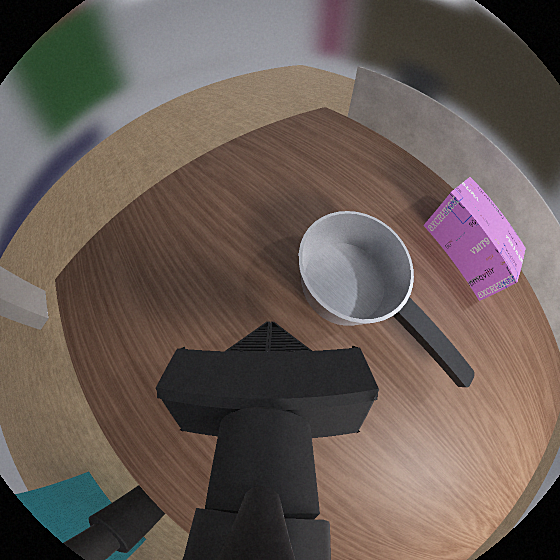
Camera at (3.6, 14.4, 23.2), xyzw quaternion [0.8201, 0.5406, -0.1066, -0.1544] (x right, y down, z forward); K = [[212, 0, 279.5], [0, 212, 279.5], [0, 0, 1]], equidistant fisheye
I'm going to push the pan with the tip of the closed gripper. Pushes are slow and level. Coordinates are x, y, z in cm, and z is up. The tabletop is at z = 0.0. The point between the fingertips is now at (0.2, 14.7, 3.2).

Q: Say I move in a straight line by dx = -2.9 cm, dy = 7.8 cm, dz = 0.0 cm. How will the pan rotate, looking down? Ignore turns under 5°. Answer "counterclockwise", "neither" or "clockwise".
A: clockwise

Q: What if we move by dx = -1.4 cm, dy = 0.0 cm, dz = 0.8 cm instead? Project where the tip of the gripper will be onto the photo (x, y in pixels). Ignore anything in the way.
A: (264, 310)

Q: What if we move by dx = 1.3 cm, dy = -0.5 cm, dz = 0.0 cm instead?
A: (270, 339)
